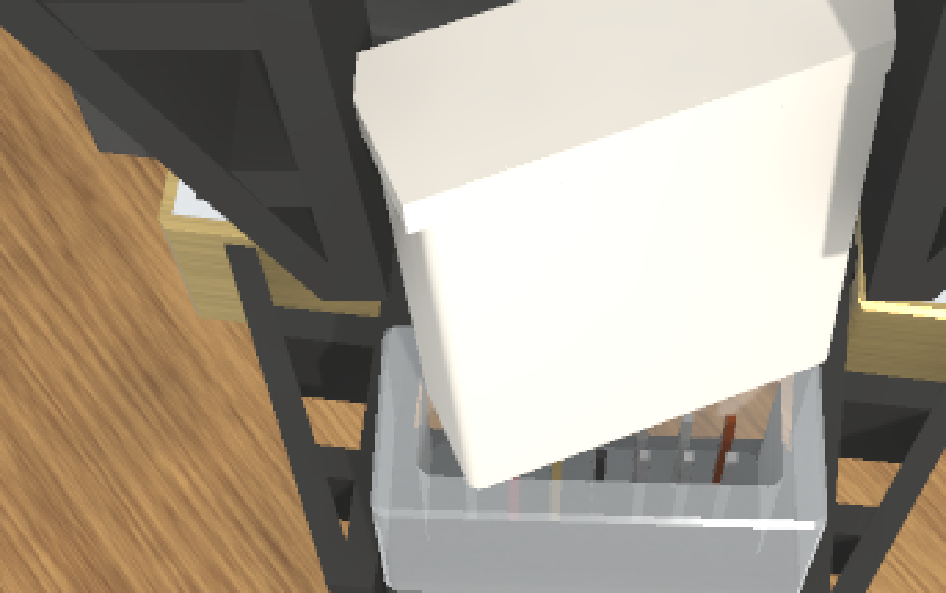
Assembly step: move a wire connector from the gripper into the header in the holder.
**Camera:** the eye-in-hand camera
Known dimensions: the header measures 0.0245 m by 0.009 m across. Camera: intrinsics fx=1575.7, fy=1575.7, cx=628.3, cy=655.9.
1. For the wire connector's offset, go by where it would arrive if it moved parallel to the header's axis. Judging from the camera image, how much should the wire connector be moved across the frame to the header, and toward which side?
1 mm toward the left
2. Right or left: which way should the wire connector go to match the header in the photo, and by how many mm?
Left, 1 mm
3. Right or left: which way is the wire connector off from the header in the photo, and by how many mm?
Right, 1 mm
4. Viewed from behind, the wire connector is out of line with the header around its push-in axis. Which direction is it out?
Counterclockwise
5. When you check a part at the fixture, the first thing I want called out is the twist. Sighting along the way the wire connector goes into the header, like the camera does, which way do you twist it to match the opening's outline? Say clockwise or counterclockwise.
clockwise
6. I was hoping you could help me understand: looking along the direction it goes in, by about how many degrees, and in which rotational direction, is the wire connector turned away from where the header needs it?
23° counterclockwise
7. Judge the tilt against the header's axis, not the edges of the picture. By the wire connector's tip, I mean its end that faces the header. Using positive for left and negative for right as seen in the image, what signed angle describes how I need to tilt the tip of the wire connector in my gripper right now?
3°
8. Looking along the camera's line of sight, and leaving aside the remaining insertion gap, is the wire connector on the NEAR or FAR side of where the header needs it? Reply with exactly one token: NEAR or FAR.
NEAR
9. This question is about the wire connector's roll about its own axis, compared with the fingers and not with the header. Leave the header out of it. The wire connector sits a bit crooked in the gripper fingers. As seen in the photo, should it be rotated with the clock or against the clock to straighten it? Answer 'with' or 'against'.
with
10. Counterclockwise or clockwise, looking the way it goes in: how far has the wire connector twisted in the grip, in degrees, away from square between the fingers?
counterclockwise, 23 degrees
